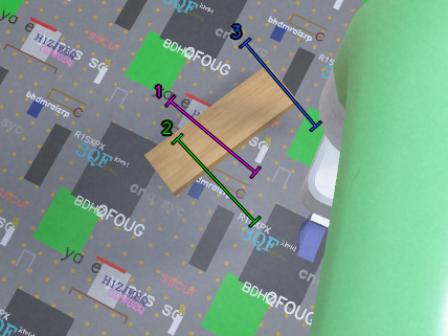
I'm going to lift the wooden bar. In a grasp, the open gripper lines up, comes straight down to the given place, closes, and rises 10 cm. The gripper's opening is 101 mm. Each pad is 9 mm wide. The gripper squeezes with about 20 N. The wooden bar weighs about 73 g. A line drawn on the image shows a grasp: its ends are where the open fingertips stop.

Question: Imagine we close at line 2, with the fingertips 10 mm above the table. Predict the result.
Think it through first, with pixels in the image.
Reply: Open fingertips: [177, 139] and [254, 221]
Way in: a finger hits the wooden bar at [171, 137].
Answer: A finger hits the wooden bar on the way in.
